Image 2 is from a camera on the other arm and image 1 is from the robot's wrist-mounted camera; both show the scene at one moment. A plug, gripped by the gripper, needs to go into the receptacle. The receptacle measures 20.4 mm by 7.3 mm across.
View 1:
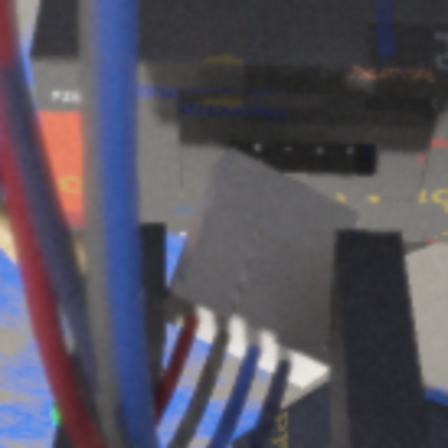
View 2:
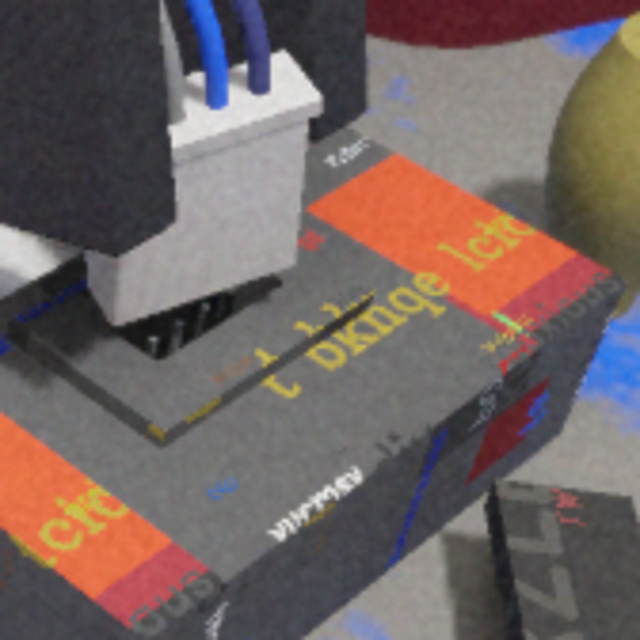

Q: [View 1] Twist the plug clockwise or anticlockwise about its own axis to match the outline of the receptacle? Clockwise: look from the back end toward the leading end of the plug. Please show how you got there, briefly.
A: Across its leading end, its midline runs from [219, 156] to [349, 222]
Matched to the receptacle, that would run from [213, 173] to [358, 207]
So it's rolled about 24° clockwise
So: Anticlockwise
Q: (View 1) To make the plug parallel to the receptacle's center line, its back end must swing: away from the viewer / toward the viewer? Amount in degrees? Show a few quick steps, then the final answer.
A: If it were straight, the plug would be seen about 56° from end-on
It's seen about 56° from end-on
Its back end leans 56 - 56 = 0°
So: 0°
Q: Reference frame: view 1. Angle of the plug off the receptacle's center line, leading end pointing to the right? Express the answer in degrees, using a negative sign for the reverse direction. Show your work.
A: Leading end at [285, 189]
20 mm back along its center line: [245, 321]
If it were straight, that would be at [283, 327]
The difference has a component of 38.8 px to the left
At about 8.25 px/mm, that's 38.8 / 8.25 = 4.7 mm
Its back end leans asin(4.7 / 20) = 14° that way, so its leading end points to the right
So: 14
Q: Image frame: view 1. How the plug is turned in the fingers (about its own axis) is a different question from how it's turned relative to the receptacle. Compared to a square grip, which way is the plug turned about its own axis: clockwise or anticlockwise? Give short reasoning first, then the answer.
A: Across its leading end, its midline runs from [219, 156] to [349, 222]
Square in the fingers, that would run from [213, 173] to [358, 207]
So it's rolled about 24° clockwise
So: Clockwise
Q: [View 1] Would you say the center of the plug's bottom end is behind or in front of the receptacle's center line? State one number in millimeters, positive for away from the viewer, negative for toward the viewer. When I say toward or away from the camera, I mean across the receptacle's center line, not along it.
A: 0.0
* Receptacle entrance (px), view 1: [303, 158]
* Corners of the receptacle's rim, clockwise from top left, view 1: [228, 139], [381, 144], [376, 176], [228, 171]
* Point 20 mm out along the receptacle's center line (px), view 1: [304, 289]
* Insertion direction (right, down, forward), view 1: [0.02, -0.74, 0.67]
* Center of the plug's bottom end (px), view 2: [190, 274]
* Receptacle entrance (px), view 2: [196, 303]
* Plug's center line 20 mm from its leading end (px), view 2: [195, 131]
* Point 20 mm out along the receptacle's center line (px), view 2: [234, 144]
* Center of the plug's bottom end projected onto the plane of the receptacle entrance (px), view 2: [181, 313]
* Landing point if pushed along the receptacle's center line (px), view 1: [285, 158]
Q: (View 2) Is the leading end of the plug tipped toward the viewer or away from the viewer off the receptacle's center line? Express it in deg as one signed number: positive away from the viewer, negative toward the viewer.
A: 11
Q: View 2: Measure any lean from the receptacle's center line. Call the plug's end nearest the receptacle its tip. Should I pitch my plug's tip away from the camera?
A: No.
